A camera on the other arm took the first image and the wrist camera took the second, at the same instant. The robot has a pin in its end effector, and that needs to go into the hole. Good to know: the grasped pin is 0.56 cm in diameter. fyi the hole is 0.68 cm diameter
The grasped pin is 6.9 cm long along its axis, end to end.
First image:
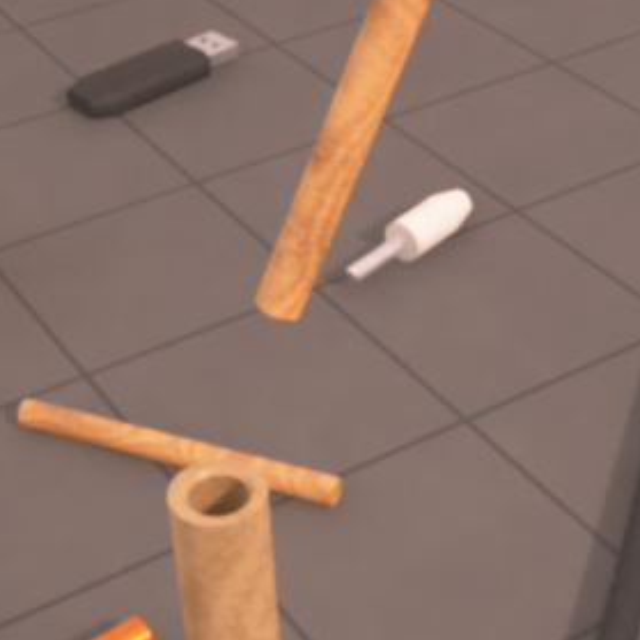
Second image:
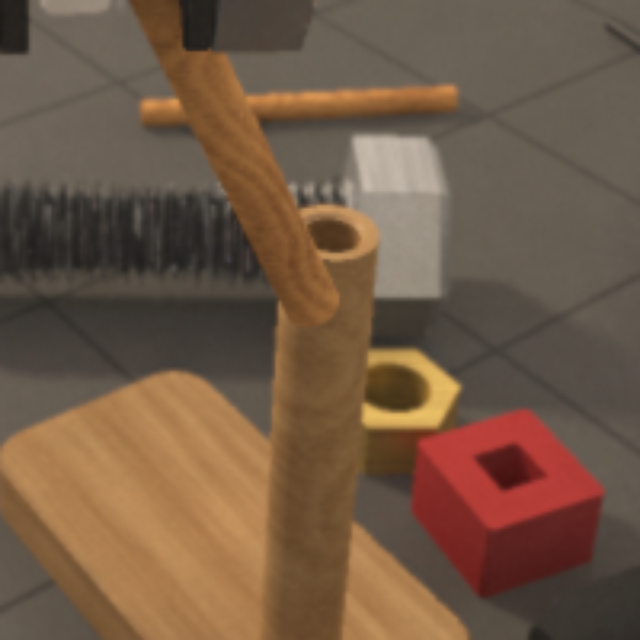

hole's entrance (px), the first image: [217, 491]
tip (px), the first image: [276, 309]
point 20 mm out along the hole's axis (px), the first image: [201, 342]
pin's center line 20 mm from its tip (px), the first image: [337, 157]
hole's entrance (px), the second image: [331, 232]
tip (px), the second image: [313, 307]
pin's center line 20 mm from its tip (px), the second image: [248, 172]
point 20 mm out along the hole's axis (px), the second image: [343, 81]
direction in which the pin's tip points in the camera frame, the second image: [0.38, 0.72, 0.58]
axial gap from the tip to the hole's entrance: 7.5 mm
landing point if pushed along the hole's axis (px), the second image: [309, 365]
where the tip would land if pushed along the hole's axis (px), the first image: [280, 360]
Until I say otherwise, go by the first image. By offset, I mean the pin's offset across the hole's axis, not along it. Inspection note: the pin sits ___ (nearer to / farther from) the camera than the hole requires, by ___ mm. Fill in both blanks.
Farther from, 22.7 mm
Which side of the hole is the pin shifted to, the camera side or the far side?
The far side, 22.7 mm.
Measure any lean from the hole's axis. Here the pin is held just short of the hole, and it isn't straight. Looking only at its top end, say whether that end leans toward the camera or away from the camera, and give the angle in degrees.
Away from the camera, 7°
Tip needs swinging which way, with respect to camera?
Away from the camera.
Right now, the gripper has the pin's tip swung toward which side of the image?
Left
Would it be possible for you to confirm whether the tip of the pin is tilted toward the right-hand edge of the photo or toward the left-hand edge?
It is tilted toward the left-hand edge.
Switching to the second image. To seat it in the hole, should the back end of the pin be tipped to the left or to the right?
right
